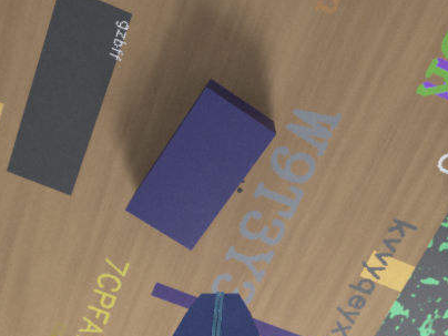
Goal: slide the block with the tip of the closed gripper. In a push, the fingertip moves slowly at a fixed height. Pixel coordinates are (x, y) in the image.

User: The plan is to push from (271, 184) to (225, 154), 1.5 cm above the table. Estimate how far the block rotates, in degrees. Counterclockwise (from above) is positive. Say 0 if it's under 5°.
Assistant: 25
